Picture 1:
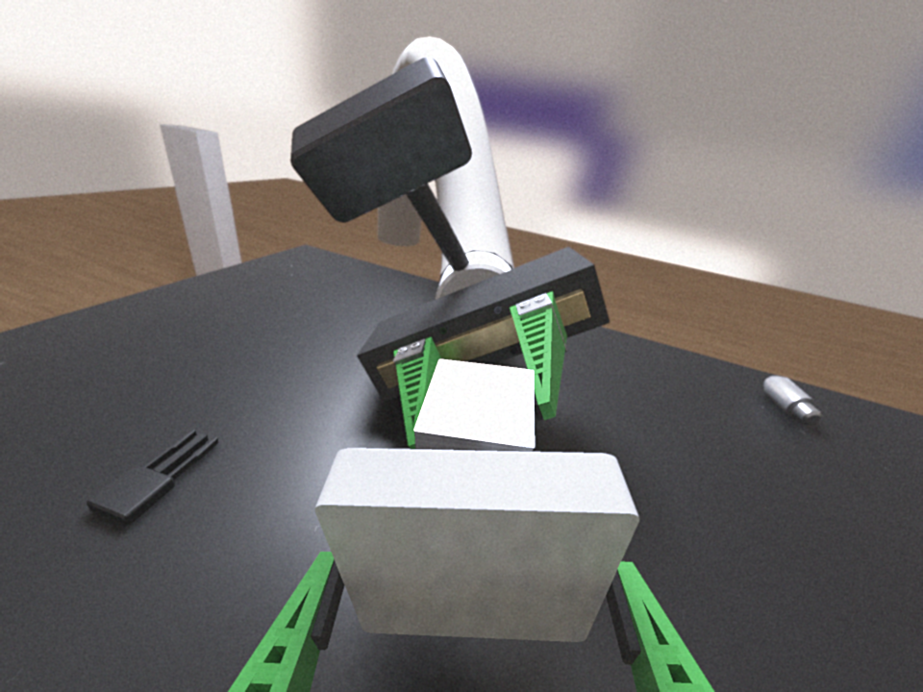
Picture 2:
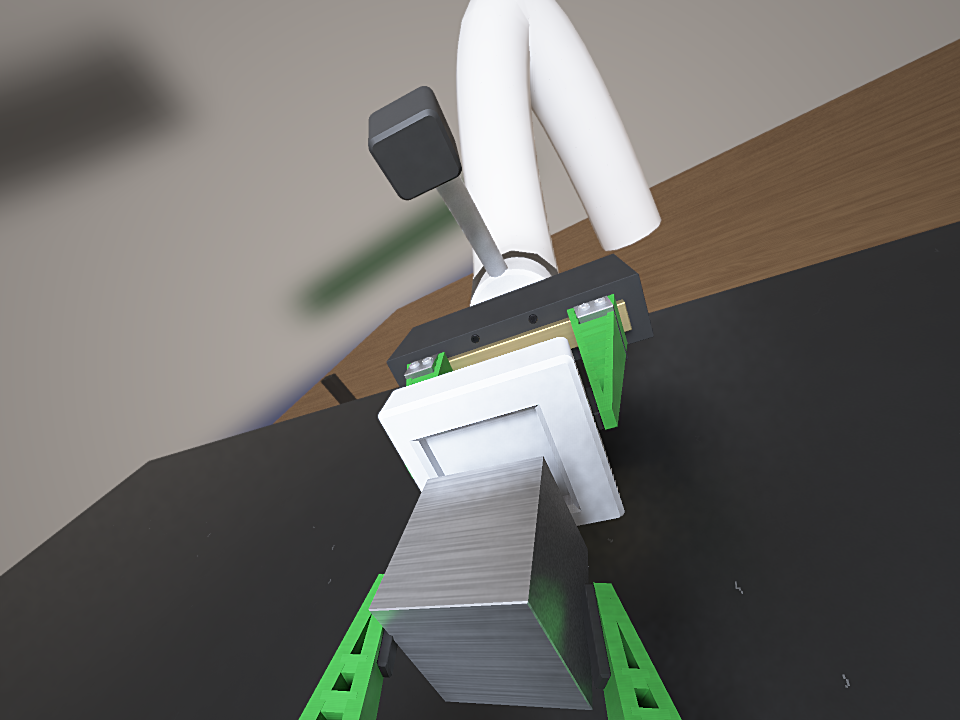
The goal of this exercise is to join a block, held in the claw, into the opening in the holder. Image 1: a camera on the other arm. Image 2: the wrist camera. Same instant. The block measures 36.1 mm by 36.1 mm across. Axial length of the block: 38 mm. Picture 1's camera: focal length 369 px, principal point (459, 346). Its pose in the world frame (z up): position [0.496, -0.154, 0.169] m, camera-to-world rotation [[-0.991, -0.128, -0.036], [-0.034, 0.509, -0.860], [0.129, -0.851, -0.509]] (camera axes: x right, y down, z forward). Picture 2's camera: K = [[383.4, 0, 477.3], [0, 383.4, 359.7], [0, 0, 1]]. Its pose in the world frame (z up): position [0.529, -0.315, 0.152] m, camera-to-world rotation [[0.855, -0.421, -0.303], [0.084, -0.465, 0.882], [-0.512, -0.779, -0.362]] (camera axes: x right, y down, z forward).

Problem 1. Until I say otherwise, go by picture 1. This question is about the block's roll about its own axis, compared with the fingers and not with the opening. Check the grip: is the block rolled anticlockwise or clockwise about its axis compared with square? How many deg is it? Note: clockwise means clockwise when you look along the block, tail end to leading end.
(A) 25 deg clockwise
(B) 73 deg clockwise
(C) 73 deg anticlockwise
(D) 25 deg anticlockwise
D
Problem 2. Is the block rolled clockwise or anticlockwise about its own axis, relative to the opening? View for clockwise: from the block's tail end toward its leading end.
anticlockwise
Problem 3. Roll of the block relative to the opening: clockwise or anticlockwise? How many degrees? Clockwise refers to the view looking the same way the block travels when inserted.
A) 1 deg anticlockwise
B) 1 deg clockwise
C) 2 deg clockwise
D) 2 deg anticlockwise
D
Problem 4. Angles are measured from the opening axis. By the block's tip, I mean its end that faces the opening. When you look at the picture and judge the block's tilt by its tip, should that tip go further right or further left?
The tip should go further right.
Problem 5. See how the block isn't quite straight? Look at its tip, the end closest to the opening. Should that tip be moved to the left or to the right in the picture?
Right
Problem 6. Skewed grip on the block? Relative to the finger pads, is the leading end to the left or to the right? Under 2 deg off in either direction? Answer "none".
left
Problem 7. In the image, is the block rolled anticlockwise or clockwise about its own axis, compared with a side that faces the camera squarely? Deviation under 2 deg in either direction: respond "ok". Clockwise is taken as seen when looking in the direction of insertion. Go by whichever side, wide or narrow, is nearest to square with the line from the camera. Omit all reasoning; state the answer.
clockwise
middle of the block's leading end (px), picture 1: (470, 477)
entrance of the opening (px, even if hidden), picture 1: (485, 529)
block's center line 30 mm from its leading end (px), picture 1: (480, 413)
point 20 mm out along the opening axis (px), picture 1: (484, 470)
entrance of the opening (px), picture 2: (496, 476)
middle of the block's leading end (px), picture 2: (507, 513)
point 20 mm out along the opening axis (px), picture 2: (492, 524)
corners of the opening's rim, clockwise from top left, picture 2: (416, 444), (535, 411), (574, 508), (465, 531)
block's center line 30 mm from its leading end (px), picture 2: (487, 619)
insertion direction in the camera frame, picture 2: [0.11, -0.42, 0.90]
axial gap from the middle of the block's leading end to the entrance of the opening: 17 mm
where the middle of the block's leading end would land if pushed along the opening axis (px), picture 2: (509, 473)
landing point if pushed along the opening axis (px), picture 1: (469, 528)
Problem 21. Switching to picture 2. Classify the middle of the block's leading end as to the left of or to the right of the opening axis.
right
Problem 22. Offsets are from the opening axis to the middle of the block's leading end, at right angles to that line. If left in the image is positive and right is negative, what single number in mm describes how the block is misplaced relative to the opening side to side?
-4 mm
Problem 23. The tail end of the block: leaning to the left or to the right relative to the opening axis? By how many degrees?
left, 6 deg
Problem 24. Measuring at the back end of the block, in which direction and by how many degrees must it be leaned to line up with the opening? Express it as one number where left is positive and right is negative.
-6°
